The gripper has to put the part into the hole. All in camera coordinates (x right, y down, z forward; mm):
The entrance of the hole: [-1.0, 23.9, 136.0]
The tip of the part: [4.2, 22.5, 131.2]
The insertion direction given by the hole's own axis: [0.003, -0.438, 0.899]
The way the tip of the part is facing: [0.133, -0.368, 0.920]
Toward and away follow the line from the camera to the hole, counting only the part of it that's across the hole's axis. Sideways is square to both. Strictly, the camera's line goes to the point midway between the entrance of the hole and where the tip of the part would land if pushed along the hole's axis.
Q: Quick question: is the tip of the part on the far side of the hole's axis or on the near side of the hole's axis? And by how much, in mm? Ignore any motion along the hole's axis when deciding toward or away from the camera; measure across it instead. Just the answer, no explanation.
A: Near side, 3 mm
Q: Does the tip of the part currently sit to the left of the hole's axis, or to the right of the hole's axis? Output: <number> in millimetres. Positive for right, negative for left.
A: 5
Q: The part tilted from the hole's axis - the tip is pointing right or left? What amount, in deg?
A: Right, 7°
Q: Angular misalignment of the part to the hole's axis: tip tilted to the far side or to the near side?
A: Far side
